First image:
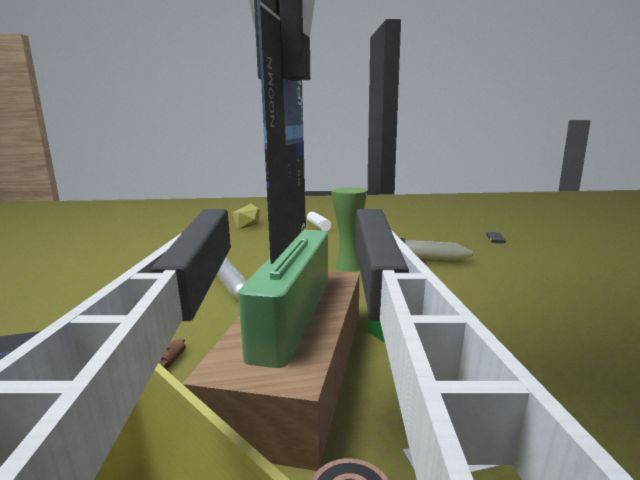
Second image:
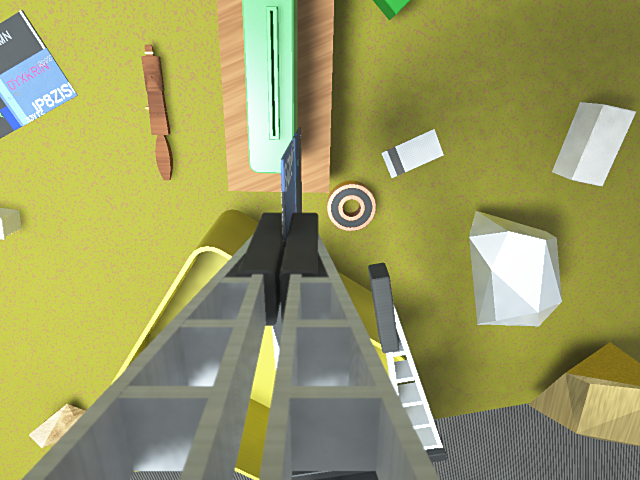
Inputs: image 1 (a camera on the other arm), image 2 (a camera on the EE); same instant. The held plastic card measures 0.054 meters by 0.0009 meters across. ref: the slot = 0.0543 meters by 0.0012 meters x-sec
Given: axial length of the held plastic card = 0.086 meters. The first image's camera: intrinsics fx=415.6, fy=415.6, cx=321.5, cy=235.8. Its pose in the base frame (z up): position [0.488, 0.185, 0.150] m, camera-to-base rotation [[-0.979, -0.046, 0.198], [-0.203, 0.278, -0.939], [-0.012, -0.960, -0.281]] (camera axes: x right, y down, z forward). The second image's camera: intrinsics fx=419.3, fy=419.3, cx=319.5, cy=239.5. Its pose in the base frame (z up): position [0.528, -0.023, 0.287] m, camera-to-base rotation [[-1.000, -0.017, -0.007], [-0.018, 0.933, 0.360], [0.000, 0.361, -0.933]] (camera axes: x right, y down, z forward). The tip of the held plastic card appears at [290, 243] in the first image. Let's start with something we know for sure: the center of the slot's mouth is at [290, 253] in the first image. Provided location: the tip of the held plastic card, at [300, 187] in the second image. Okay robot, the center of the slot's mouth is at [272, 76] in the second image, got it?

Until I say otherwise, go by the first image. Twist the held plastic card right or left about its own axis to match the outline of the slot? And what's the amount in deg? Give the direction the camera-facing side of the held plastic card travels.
left, 1 degree

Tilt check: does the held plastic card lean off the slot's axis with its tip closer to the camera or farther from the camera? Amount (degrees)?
closer, 1 degree

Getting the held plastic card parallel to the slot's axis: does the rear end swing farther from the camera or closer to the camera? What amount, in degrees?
closer, 1 degree

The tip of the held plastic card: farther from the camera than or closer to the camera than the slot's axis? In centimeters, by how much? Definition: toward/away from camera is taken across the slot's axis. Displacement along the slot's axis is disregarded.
closer, 4.9 cm
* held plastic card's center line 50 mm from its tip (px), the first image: [286, 120]
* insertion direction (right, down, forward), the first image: [0.01, 0.96, 0.28]
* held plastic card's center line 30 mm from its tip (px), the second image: [297, 204]
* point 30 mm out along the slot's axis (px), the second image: [265, 76]
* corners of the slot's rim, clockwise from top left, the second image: [270, 13], [272, 13], [275, 133], [272, 133]
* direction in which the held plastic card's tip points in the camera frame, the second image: [0.01, -0.35, 0.94]
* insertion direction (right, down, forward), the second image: [0.00, -0.36, 0.93]
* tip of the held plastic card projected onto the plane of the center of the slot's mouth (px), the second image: [302, 177]
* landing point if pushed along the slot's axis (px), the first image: [292, 289]
